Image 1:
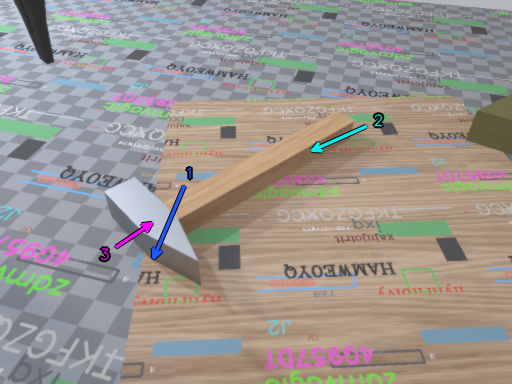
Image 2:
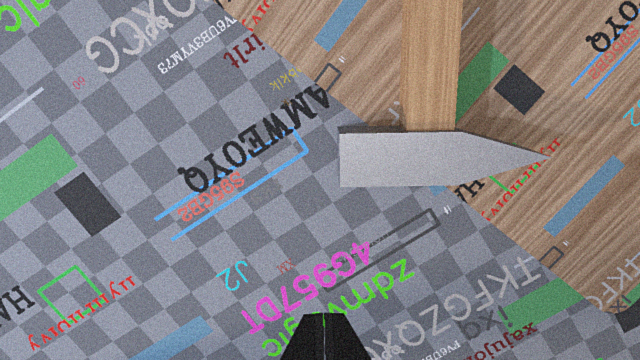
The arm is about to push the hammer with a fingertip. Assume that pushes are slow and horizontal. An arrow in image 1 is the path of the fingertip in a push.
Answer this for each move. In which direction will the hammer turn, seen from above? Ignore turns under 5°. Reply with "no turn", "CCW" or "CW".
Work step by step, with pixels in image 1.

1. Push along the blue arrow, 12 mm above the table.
Center of mass: [166, 216]
Path: [184, 186] to [153, 257]
Looking along the push, its line passes 3 mm left of the center of mass.
The fingertip meets that side 50° from head-on, so it slides along it, and the force ends up left of the center of mass.
That turns it clockwise.
Answer: CW
